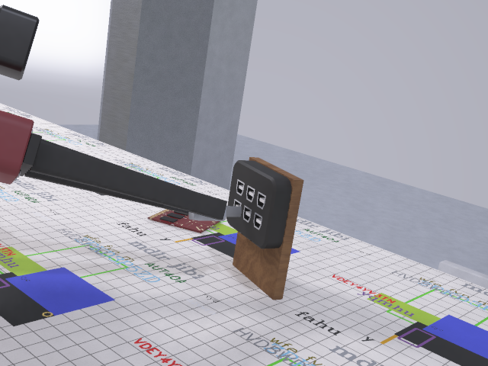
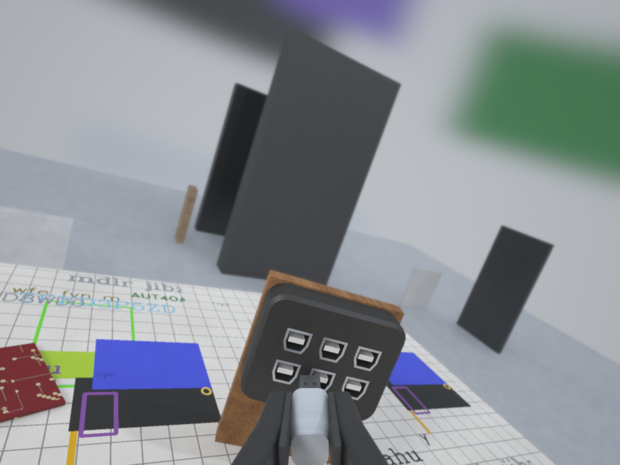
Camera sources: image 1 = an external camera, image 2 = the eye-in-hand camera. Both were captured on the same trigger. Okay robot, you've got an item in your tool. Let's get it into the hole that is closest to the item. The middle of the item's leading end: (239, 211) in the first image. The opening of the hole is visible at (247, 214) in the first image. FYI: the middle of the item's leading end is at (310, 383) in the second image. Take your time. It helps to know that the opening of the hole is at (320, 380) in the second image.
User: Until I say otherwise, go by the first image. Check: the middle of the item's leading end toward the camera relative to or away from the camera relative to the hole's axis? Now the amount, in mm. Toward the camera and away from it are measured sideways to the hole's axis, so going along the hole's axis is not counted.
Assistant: Away, 4.6 mm
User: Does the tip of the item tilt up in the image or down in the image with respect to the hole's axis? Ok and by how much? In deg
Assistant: Down, 1°
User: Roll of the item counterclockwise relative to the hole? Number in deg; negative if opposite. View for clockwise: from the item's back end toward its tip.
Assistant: 19
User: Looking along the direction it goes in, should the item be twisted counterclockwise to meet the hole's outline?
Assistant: No.
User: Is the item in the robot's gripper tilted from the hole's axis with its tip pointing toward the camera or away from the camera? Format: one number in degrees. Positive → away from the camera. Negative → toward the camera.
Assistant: -6
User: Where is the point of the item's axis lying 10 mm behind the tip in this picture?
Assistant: (225, 211)
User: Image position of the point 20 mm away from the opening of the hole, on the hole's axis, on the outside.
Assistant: (220, 214)
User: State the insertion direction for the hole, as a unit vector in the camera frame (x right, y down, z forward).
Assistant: [0.87, 0.02, 0.48]
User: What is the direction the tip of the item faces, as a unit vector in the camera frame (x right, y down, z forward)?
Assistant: [0.92, 0.04, 0.39]
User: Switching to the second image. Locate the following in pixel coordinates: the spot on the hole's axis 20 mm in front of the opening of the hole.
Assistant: (327, 415)
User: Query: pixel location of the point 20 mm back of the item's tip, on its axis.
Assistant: (310, 417)
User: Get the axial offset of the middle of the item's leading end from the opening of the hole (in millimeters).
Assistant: 3.4 mm
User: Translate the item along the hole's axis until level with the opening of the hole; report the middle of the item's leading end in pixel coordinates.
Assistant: (309, 377)
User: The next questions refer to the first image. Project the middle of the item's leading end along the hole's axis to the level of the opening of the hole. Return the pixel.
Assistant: (243, 211)
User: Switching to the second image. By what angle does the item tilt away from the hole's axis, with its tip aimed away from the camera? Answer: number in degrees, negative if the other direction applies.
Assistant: 3
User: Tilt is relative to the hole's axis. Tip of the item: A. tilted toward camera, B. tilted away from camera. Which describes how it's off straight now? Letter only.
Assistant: B
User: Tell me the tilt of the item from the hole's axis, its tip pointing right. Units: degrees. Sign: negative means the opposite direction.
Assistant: 6
